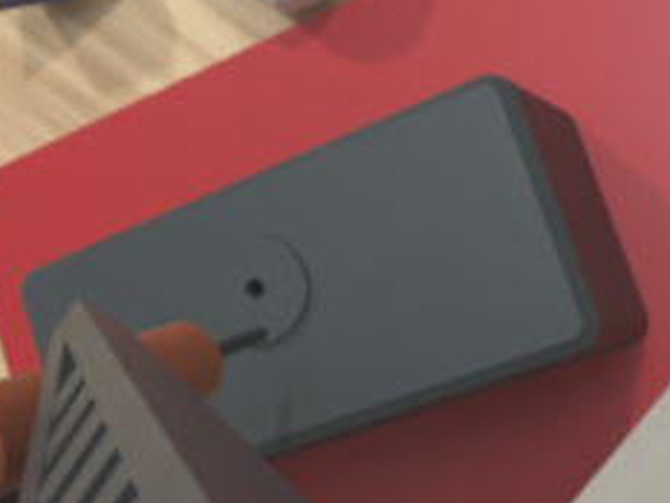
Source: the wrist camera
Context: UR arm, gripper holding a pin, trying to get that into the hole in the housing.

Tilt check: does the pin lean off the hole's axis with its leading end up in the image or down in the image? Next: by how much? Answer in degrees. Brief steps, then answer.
Leading end at (268, 331)
50 mm back along its center line: (82, 404)
If it were straight, that would be at (56, 338)
The difference has a component of 65.5 px down in the image
At about 10.87 px/mm, that's 65.5 / 10.87 = 6.0 mm
Its tail end leans asin(6.0 / 50) = 7° that way, so its leading end points up in the image
So: up, 7°

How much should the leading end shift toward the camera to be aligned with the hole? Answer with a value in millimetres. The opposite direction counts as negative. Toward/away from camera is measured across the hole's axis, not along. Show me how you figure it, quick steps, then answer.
Leading end at (268, 331), hole at (254, 289)
Gap along the axis ≈ 10.4 mm
Pushed straight in, it lands at (300, 329)
Its miss has a component of 45.0 px toward the camera
Scale that way ≈ 7.18 px/mm
Offset = 45.0 / 7.18 = 6.3 mm
So: -6.3
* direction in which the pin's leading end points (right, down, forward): [0.44, -0.10, 0.89]
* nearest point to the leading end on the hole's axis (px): (221, 288)
